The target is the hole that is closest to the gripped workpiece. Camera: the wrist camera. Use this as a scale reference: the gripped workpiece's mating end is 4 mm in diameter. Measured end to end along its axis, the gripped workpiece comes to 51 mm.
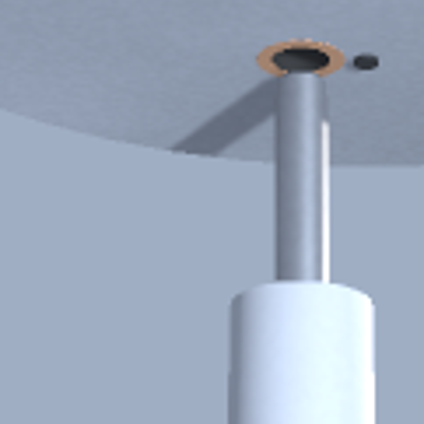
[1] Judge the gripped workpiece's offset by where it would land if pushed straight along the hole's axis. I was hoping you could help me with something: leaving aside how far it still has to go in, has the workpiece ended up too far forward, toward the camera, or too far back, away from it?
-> back

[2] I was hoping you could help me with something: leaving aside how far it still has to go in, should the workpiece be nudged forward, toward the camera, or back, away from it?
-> forward
